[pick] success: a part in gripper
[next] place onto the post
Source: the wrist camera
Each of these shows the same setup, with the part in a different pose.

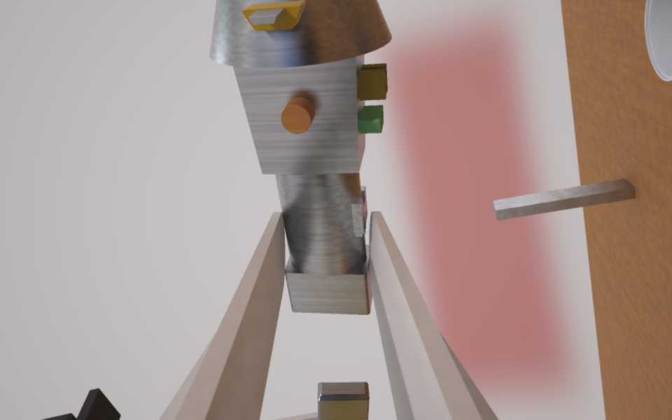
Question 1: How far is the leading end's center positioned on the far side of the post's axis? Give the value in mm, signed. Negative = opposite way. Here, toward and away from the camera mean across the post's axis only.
4.3
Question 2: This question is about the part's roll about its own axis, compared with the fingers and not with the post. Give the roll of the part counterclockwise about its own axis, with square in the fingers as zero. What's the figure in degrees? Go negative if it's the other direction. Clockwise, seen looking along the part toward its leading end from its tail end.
-10
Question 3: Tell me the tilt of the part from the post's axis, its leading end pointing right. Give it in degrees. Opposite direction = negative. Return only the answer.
6
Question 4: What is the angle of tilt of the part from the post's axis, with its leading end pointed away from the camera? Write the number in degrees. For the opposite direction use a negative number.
0
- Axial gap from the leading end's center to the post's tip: 38.0 mm

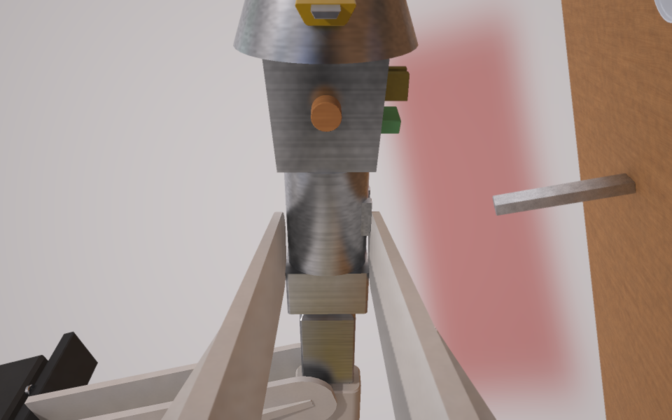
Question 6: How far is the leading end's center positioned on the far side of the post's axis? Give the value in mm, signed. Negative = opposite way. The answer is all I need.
-0.2
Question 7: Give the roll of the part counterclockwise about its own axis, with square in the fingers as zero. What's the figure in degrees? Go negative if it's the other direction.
0
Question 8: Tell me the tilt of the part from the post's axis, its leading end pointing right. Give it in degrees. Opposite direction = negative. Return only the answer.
0
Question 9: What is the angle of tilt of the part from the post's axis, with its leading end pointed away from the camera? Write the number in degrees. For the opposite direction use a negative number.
0
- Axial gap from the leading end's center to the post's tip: 4.2 mm

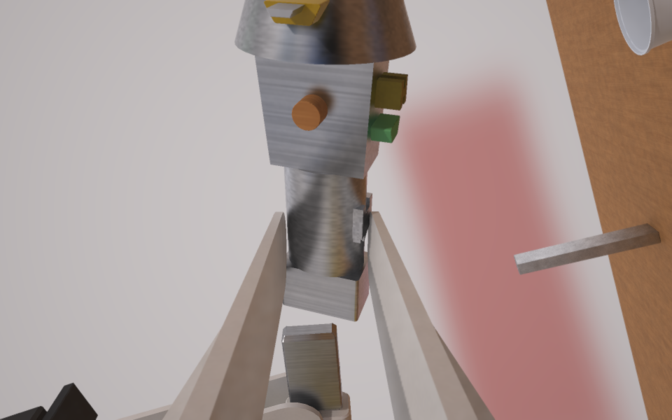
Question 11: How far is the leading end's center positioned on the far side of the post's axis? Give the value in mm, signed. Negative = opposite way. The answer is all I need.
-0.8
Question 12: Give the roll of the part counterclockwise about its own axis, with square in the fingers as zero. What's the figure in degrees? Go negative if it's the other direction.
-19
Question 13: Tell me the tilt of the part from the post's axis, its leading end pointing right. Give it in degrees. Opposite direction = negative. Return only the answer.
-3
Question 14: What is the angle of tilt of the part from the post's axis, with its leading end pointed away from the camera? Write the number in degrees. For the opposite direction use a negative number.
8
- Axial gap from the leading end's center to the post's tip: 11.6 mm

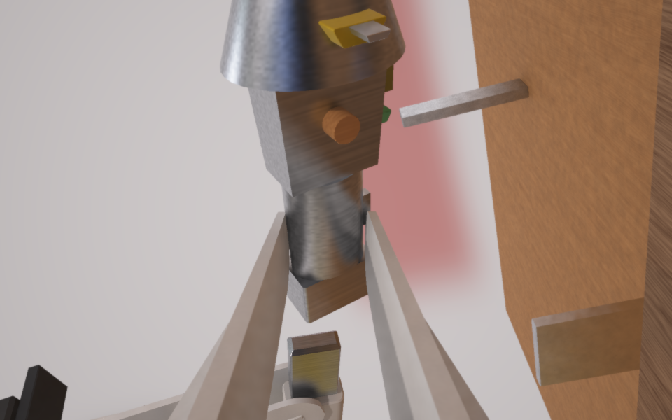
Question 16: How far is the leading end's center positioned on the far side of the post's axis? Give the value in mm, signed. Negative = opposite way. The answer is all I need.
2.6
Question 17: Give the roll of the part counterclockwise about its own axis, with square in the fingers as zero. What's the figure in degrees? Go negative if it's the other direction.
31
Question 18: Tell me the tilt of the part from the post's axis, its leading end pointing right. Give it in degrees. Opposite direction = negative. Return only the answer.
4
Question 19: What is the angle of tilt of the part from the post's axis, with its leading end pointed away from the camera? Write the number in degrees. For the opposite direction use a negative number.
-2
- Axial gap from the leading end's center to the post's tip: 22.6 mm

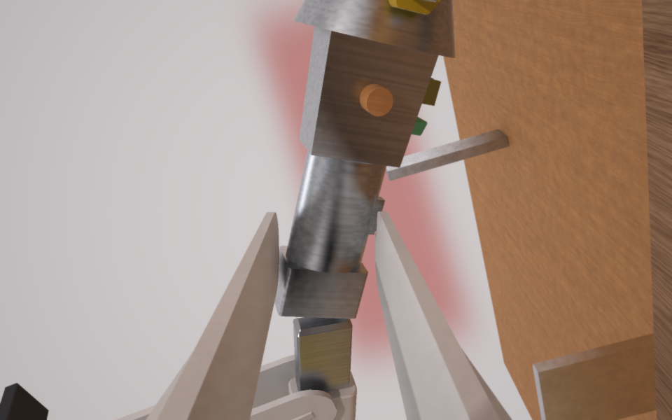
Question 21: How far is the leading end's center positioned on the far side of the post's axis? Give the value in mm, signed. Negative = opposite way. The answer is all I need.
0.4
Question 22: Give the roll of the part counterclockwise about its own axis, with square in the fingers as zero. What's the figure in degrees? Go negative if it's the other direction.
15
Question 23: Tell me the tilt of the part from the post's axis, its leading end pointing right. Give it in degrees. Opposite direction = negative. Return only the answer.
-12
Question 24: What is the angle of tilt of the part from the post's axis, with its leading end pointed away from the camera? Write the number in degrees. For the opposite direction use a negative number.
-14
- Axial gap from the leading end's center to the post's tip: 6.3 mm

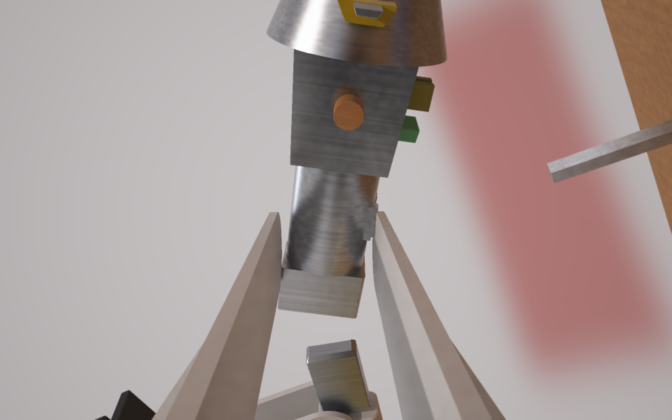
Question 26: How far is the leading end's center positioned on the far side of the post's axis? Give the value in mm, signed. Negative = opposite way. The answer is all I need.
-4.6
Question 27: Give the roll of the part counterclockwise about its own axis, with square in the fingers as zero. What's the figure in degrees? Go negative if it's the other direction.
-3
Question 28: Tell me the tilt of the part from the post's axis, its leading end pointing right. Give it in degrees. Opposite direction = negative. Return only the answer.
-19
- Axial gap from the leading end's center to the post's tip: 27.0 mm

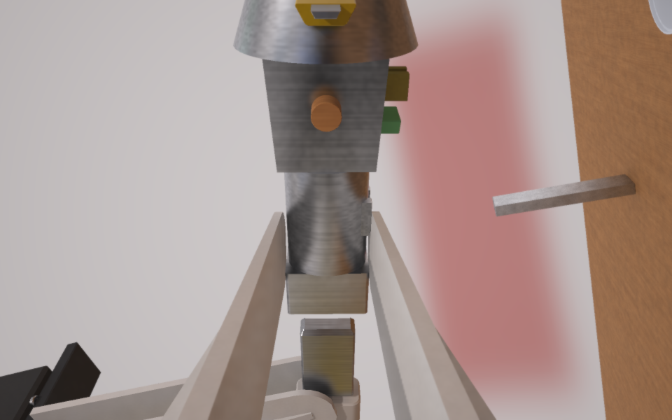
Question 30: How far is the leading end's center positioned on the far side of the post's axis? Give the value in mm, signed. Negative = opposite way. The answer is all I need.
0.0
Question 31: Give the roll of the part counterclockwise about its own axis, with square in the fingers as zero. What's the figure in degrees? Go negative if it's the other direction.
0
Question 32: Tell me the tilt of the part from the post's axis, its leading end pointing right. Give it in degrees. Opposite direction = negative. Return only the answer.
0
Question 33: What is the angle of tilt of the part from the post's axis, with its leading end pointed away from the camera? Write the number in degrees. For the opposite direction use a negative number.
0
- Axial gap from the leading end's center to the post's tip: 10.8 mm

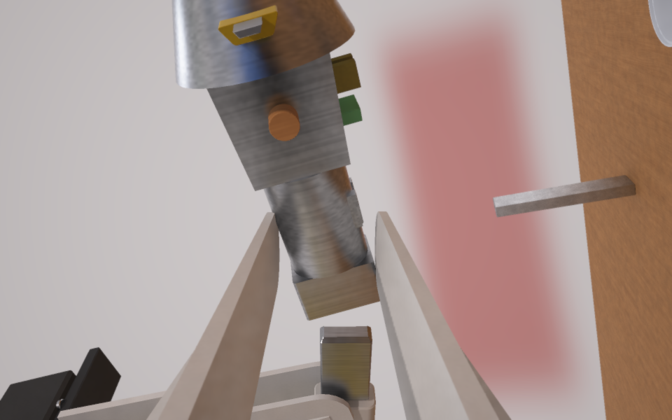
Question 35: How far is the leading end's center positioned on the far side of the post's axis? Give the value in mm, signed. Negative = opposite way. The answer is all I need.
-4.1
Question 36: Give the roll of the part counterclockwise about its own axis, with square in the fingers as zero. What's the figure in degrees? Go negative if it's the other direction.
7
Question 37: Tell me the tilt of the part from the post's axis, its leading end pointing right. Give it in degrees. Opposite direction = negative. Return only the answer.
14
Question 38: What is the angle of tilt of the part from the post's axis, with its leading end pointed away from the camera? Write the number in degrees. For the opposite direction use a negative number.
3
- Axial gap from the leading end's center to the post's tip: 20.1 mm
